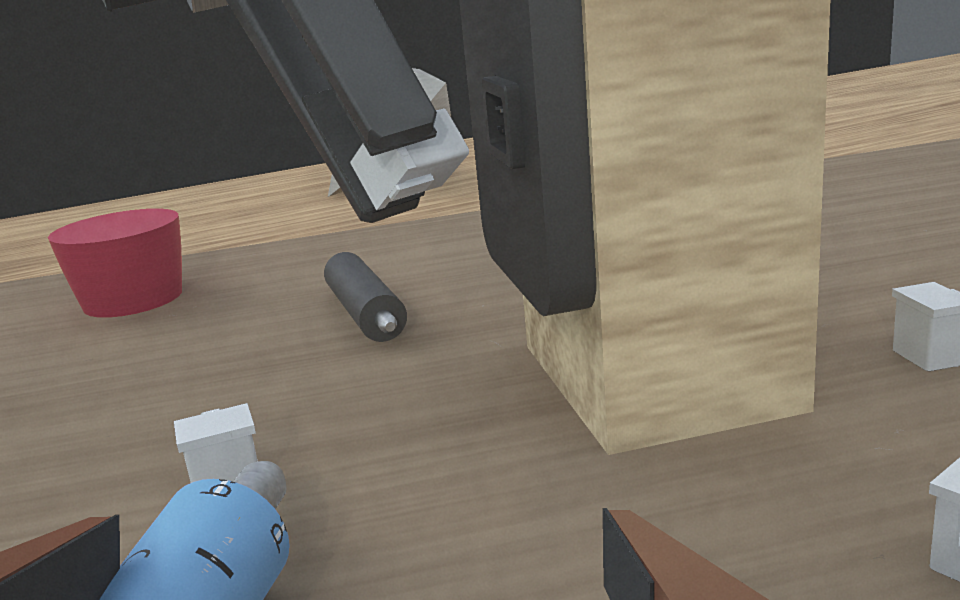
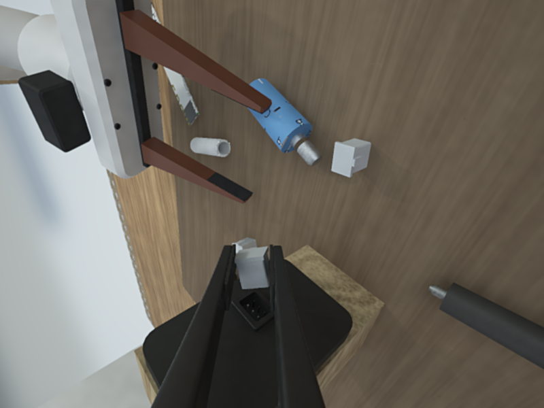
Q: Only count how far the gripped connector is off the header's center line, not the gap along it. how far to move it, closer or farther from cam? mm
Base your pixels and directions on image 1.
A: farther, 3.0 mm
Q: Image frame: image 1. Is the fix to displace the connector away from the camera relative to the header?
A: Yes
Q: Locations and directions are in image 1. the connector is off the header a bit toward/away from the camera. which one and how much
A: toward, 3.0 mm
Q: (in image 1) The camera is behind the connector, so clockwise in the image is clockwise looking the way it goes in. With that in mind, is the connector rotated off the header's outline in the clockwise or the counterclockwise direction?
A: It's rotated off in the counterclockwise direction.
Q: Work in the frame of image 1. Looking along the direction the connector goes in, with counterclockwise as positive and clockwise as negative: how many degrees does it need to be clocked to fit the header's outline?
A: -37.2°
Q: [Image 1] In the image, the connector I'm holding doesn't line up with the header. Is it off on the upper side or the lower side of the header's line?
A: lower
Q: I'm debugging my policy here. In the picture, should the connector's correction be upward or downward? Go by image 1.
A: Upward
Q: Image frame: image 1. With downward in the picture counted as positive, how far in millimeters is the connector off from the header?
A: +3.8 mm
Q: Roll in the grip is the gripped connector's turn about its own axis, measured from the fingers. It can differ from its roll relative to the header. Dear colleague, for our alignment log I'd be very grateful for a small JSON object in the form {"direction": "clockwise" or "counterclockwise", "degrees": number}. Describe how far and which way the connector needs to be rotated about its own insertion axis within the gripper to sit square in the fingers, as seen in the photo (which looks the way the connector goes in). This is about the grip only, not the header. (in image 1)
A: {"direction": "counterclockwise", "degrees": 12.5}
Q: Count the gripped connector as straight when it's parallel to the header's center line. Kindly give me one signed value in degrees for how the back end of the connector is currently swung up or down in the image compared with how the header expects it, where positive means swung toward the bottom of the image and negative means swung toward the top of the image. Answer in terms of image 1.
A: +5.3°
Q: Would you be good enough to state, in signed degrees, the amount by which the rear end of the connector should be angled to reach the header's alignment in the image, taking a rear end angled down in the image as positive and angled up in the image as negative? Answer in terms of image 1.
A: -5.3°
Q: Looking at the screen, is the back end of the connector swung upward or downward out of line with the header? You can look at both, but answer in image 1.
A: downward
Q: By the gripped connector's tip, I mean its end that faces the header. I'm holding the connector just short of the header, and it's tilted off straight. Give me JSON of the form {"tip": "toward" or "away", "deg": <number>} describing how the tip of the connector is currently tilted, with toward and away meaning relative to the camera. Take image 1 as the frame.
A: {"tip": "away", "deg": 28.2}
